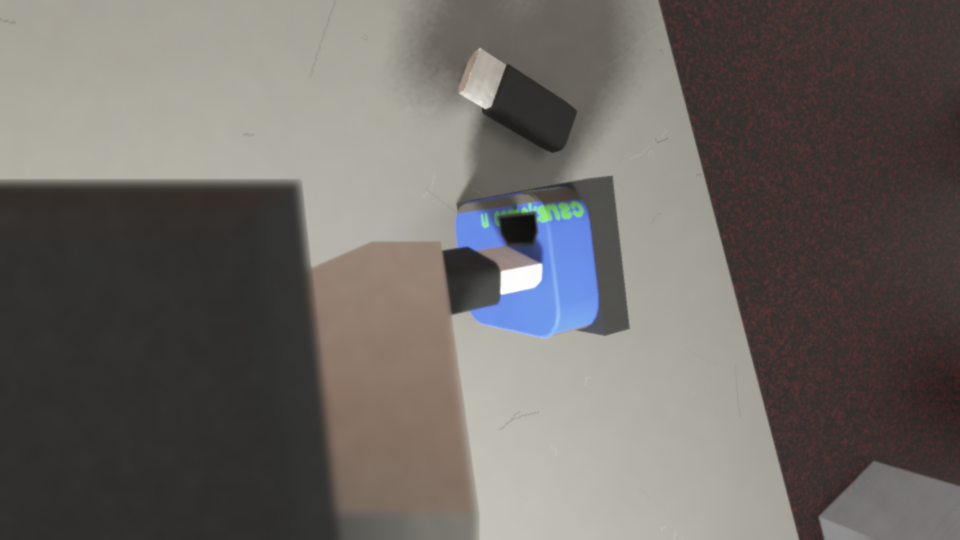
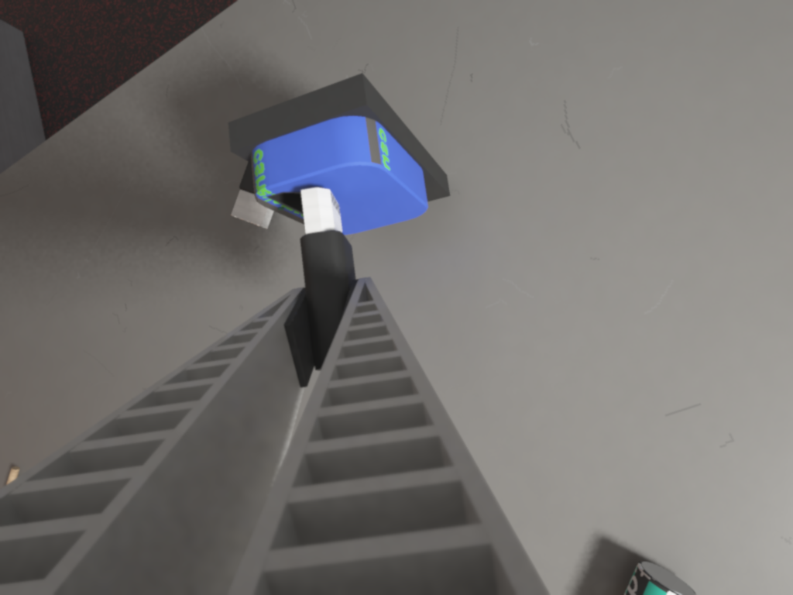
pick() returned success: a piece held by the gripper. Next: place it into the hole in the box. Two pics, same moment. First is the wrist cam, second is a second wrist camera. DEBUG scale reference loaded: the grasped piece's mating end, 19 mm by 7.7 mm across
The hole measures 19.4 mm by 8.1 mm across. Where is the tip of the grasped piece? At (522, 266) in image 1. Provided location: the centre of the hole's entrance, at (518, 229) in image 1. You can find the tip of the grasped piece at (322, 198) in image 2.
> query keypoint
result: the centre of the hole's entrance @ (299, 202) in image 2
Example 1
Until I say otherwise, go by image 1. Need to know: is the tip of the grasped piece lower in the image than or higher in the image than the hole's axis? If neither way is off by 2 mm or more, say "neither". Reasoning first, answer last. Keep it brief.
Leading end at (522, 266), hole at (518, 229)
Gap along the axis ≈ 3.0 mm
Pushed straight in, it lands at (531, 265)
Its miss has a component of 37.2 px toward the bottom of the picture
Scale that way ≈ 3.41 px/mm
Offset = 37.2 / 3.41 = 10.9 mm
=> lower

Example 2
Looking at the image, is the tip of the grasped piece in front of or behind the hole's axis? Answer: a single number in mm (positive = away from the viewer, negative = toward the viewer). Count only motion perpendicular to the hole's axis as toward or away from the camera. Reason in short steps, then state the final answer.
Image 1: leading end at (522, 266), hole at (518, 229)
Image 2: leading end at (322, 198), hole at (299, 202)
Let g be the gap along the axis, d the offset away from image 1's camera, and s the offset downward in image 1
s ≈ 10.9 mm
In image 1 it looks 0.3 mm out along the axis: 0.85 g + 0.53 d - 0.02 s = 0.3
In image 2 it looks 6.9 mm across the axis (right is positive): 0.57 d + 0.82 s = 6.9
Solving: g = 2.8 mm, d = -3.6 mm
=> -3.6

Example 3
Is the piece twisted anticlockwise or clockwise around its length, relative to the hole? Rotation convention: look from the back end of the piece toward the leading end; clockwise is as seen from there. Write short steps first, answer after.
Across its leading end, its midline runs from (522, 279) to (523, 254)
Matched to the hole, that would run from (524, 279) to (520, 253)
So it's rolled about 17° clockwise
=> clockwise
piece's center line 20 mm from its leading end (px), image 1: (461, 278)
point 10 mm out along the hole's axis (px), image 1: (488, 234)
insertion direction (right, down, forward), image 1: [0.87, -0.16, 0.46]
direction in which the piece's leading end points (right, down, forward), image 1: [0.87, -0.16, 0.46]
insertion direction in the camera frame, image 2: [-0.14, -0.98, 0.16]
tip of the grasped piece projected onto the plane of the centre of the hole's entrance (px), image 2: (321, 189)
